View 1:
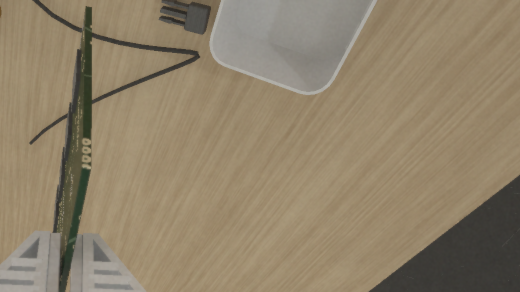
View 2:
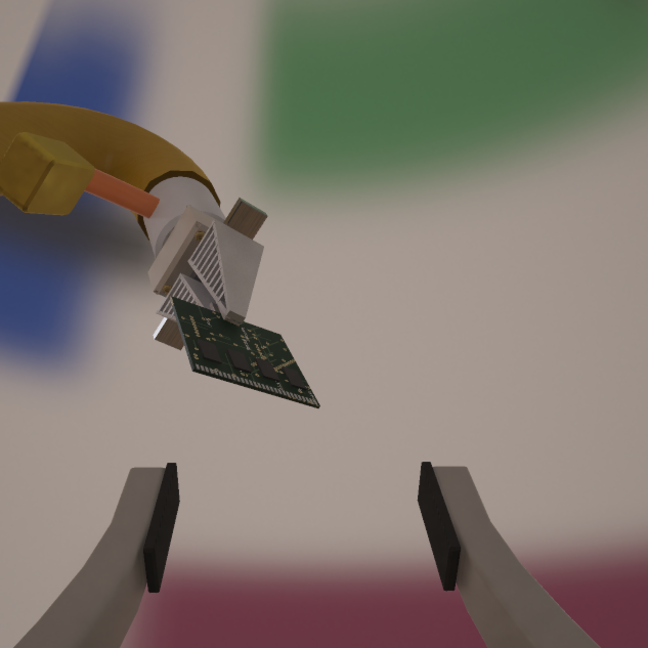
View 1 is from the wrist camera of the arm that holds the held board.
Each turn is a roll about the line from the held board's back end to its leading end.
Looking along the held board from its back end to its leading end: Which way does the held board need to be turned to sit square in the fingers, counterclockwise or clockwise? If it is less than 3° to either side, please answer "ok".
Counterclockwise
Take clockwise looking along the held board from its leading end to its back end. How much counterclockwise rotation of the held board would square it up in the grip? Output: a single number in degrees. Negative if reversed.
-6
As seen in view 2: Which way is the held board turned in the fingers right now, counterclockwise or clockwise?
Counterclockwise
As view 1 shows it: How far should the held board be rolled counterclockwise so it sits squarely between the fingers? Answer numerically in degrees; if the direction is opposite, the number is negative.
+6
